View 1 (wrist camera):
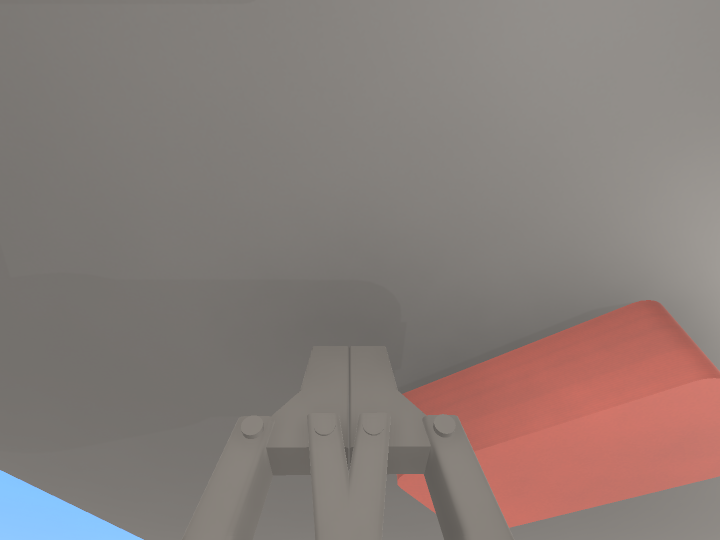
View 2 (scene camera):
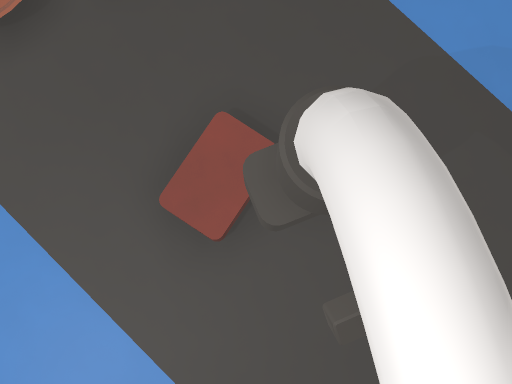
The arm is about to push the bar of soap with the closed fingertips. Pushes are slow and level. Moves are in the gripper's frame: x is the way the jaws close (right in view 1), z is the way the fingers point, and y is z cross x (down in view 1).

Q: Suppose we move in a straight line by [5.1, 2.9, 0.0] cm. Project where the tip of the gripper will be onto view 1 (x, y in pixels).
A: [510, 418]

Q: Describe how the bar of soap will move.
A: It slides along with almost no turn.

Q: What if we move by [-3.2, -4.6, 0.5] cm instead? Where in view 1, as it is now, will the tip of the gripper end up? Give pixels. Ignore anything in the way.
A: [194, 199]
